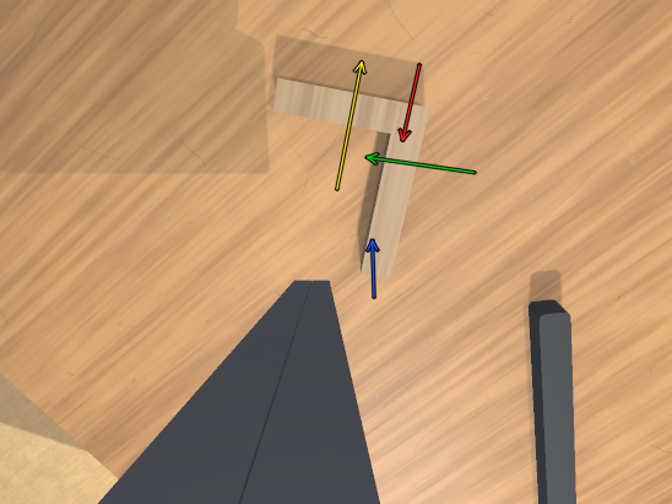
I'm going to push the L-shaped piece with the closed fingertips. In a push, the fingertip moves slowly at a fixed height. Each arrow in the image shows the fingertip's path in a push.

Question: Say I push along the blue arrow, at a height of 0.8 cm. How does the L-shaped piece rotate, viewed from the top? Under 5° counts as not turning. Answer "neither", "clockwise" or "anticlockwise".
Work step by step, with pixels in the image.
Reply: The push goes from (374, 297) to (372, 240).
In the image, it goes mostly up.
The center of mass is at (370, 158).
The push's line passes through the center of mass.
Pushing up, through the center of mass, slides it with almost no turn.
Answer: neither
